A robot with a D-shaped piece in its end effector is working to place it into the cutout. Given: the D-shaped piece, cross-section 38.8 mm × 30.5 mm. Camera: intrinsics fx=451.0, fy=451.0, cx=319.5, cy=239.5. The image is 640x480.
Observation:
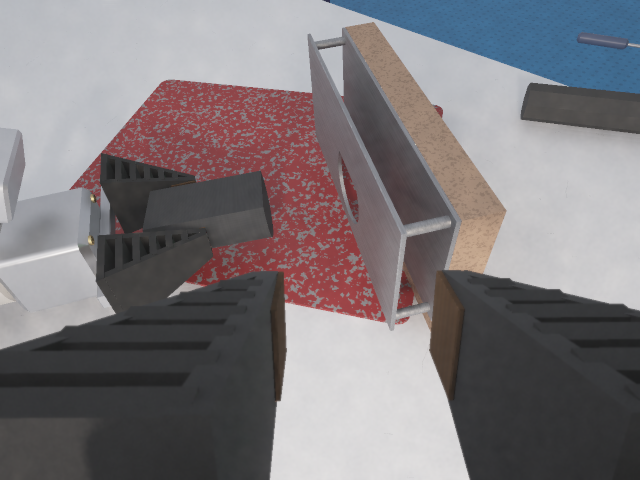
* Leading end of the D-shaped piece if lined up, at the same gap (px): (266, 204)
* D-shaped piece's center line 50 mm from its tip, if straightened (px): (177, 222)
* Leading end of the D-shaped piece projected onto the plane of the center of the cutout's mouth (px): (346, 185)

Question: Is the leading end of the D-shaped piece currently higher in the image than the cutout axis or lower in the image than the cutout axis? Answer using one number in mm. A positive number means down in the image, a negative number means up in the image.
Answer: -1.1
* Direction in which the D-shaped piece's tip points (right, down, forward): [0.98, -0.19, 0.00]

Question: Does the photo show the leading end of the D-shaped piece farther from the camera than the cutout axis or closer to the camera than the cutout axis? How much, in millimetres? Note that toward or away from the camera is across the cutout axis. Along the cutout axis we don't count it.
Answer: Unclear from this view: somewhere between 4.0 mm closer and 9.0 mm farther. A closer look or another angle would help.
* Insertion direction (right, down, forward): [0.97, -0.22, 0.10]

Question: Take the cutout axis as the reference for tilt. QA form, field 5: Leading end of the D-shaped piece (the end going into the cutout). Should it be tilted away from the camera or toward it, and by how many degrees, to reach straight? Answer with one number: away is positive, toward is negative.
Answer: 6°

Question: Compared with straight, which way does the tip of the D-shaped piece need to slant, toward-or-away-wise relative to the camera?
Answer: Away from the camera

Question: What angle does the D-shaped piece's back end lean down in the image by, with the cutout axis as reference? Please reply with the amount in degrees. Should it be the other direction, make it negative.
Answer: -1

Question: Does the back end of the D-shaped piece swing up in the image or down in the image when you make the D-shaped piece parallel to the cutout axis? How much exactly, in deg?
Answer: Down, 1 degree
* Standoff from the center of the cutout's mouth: 46.9 mm
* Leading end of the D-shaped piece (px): (266, 203)

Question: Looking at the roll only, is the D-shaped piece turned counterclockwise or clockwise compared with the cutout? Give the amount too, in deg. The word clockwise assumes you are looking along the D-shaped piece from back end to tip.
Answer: Counterclockwise, 4 degrees
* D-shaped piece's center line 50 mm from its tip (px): (178, 219)
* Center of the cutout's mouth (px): (347, 187)
